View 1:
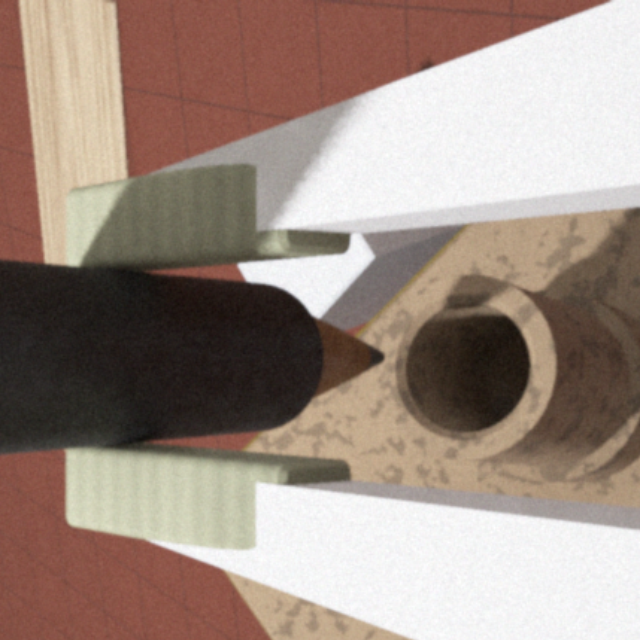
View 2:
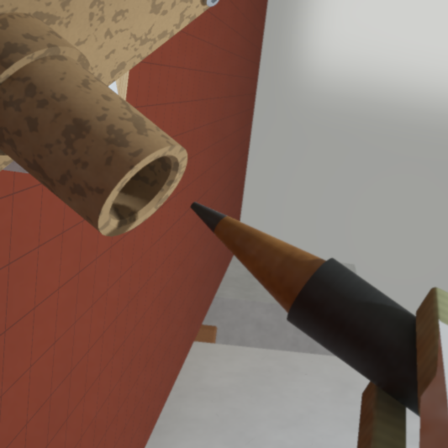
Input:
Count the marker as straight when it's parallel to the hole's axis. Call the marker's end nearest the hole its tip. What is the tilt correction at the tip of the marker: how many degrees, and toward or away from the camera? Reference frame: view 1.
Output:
3° toward the camera

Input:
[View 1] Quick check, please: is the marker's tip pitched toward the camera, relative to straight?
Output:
No

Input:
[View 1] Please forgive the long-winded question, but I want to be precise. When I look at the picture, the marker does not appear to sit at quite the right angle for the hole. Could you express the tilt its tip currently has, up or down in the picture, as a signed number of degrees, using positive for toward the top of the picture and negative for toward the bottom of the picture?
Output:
+5°

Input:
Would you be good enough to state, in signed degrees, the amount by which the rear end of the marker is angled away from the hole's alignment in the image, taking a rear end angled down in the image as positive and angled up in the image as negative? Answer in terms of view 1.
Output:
+5°

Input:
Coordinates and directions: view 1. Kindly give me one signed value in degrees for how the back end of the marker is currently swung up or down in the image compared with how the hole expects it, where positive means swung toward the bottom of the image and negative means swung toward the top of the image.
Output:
+5°

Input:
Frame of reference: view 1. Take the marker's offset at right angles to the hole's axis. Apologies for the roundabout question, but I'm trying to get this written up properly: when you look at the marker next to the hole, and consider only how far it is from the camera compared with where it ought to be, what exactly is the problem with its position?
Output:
It's too far from the camera
